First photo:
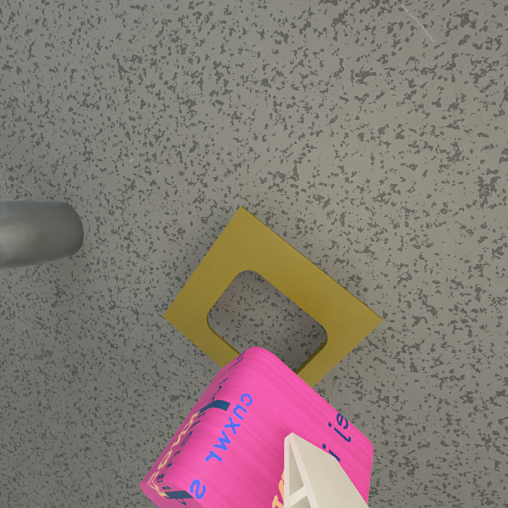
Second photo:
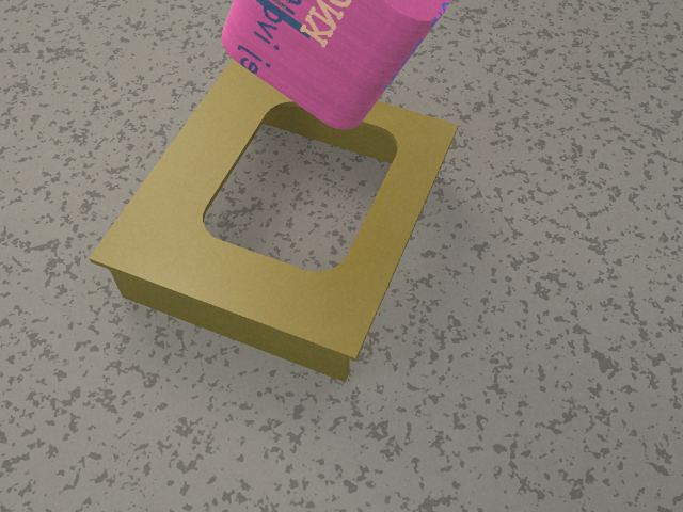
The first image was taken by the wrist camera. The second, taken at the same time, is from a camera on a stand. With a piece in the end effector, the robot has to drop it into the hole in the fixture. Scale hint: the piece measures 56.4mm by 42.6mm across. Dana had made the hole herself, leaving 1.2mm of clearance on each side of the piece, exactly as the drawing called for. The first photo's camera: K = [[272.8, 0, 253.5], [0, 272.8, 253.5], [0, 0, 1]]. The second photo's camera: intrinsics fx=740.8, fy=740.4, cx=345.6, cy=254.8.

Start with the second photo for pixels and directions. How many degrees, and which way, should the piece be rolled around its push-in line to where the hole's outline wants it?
3° counterclockwise.

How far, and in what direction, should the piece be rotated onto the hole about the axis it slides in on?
3 degrees counterclockwise

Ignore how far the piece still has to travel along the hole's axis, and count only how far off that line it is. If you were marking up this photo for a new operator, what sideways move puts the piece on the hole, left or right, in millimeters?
Left, 9 mm

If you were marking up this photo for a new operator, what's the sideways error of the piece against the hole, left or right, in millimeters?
Right, 9 mm

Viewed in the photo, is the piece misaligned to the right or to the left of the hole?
Right

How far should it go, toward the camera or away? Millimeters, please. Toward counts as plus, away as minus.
+20 mm

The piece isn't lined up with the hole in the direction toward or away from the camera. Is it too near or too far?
Too far

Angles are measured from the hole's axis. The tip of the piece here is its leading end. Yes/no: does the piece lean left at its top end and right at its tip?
no

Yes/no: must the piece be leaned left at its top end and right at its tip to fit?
yes

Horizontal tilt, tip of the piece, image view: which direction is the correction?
Right

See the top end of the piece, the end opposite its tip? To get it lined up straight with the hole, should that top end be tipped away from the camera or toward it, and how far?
Away from the camera, 10 degrees.

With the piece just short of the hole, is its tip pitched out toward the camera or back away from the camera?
Back away from the camera
